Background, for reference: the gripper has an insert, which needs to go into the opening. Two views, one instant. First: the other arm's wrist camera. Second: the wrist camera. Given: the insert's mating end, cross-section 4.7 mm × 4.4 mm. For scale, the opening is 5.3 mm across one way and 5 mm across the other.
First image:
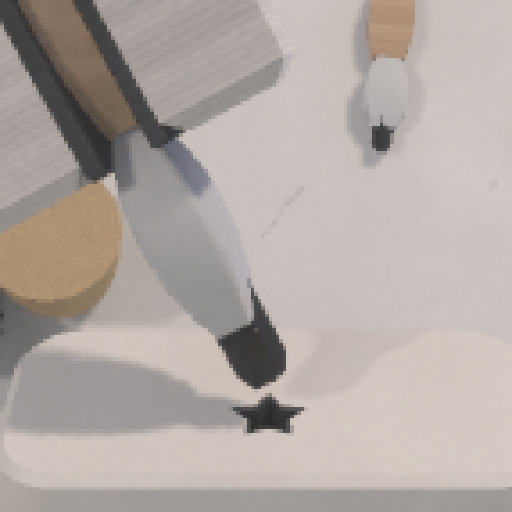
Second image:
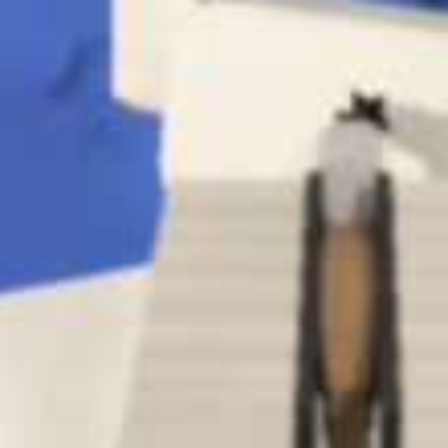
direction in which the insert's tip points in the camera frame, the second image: [-0.01, -0.43, 0.90]
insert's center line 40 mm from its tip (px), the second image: (348, 402)
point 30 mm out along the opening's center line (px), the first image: (267, 66)
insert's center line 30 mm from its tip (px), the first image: (86, 44)
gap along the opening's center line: 3.3 mm
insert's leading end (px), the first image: (268, 381)
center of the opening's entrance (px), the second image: (366, 116)
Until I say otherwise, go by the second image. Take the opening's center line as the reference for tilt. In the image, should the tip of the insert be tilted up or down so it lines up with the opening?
down
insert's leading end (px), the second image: (349, 120)
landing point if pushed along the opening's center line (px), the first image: (268, 415)
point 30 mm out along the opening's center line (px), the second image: (186, 162)
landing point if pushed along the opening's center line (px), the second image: (366, 116)
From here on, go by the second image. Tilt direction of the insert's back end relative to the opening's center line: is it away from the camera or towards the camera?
towards
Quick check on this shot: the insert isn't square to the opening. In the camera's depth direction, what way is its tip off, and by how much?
Away from the camera, 21.1°
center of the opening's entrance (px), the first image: (268, 415)
